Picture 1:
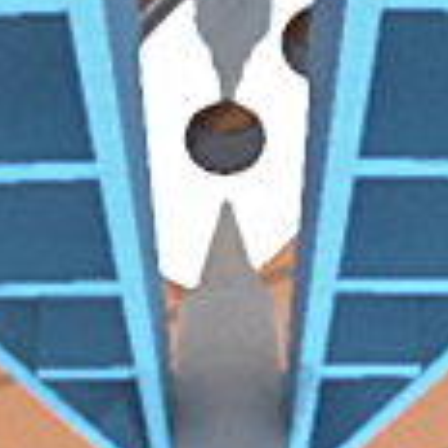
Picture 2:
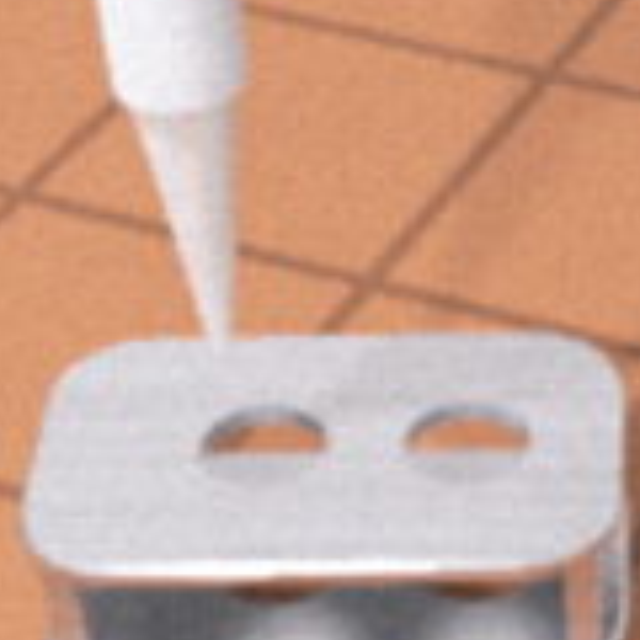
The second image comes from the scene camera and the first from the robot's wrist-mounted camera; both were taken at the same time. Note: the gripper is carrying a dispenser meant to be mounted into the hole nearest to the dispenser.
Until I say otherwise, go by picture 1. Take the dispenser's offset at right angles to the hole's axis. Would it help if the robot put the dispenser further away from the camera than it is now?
No
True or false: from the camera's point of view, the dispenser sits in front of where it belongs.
False
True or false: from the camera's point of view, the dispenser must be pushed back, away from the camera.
False
